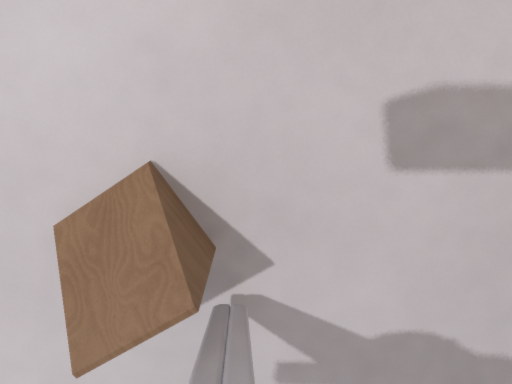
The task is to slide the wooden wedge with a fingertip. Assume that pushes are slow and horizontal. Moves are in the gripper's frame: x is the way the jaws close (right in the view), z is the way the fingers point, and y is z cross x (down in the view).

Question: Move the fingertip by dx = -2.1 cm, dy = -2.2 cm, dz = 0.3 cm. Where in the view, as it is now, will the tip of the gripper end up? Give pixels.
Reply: (174, 258)

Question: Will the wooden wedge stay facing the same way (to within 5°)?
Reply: No.

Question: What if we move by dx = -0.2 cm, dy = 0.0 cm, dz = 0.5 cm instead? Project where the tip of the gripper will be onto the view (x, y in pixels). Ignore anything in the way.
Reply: (225, 299)

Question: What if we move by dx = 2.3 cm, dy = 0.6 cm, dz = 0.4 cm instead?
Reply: (286, 312)

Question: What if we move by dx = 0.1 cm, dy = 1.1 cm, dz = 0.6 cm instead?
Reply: (234, 316)

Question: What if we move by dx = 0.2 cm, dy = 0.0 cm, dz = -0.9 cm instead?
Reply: (235, 326)

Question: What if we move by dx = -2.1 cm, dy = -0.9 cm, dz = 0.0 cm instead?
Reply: (176, 291)
